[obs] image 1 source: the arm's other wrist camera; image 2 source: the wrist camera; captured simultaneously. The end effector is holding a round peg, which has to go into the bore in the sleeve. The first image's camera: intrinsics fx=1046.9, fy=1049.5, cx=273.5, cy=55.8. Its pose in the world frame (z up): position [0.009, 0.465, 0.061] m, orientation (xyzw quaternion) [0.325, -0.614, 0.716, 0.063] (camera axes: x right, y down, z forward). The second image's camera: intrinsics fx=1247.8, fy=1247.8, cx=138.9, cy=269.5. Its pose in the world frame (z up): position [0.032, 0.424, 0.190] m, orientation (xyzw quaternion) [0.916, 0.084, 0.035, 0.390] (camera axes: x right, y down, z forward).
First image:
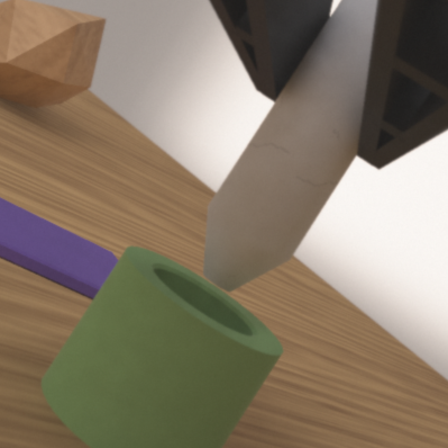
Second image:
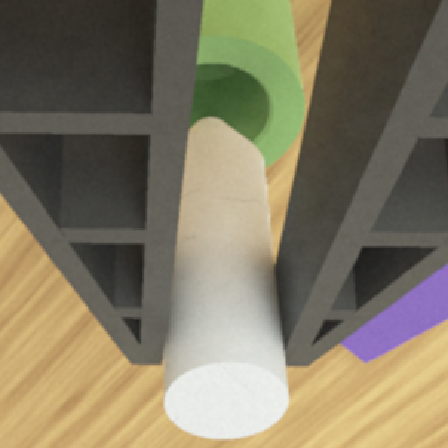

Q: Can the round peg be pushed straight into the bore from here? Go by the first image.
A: Yes. It's lined up and straight, so push it straight in.
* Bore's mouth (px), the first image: (204, 299)
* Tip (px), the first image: (216, 282)
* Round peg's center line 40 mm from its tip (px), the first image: (343, 86)
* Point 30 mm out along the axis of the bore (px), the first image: (300, 150)
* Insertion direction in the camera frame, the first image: [-0.54, 0.84, -0.03]
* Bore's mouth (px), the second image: (209, 113)
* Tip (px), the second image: (210, 130)
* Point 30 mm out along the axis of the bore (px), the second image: (217, 239)
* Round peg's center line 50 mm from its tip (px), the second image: (223, 363)
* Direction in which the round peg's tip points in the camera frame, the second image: [0.00, -0.73, 0.69]
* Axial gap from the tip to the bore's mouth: 3 mm
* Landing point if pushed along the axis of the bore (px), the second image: (209, 117)
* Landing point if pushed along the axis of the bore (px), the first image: (206, 298)
